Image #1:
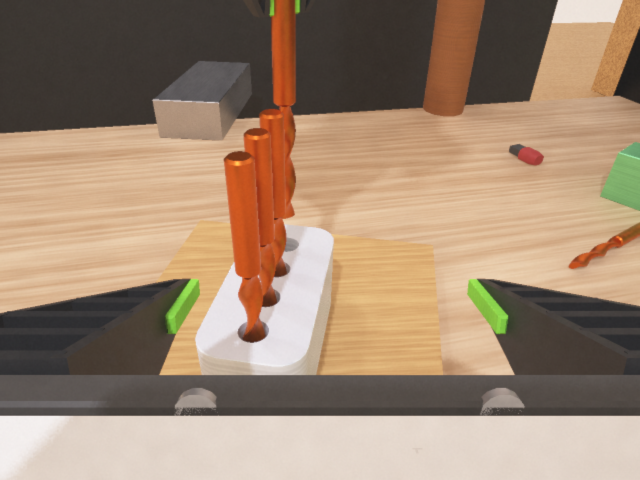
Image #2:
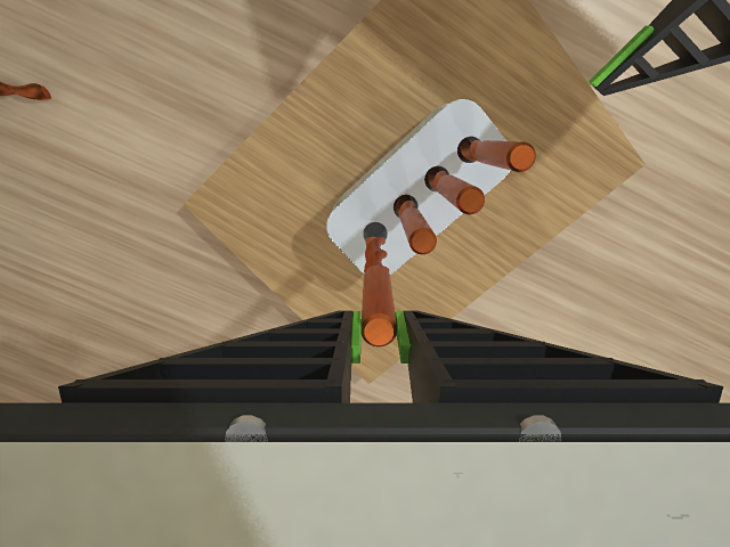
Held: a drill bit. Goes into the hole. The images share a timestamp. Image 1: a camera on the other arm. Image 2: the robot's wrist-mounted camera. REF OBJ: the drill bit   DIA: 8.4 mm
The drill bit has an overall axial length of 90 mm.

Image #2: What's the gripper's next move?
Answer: It's lined up and straight, so slide it straight in.
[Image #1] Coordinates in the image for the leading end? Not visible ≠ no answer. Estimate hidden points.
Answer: (286, 216)
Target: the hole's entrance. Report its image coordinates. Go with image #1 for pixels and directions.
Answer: (286, 244)
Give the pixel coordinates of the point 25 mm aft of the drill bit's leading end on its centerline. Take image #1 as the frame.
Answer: (285, 163)
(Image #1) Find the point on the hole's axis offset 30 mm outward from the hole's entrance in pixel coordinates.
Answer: (285, 185)
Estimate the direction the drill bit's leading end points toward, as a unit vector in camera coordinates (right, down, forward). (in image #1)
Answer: [-0.03, 0.83, 0.56]
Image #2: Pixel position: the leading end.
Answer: (375, 241)
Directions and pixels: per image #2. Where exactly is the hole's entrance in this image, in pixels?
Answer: (375, 234)
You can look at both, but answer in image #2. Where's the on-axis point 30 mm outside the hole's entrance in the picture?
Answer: (376, 250)
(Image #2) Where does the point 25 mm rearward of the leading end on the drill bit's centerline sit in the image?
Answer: (376, 256)
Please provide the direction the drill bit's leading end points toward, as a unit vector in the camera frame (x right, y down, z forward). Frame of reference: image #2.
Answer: [0.01, -0.30, 0.95]
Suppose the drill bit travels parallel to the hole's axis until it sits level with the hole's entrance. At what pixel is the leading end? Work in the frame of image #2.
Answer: (375, 233)
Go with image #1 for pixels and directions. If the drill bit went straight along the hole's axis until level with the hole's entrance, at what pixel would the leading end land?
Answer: (287, 244)
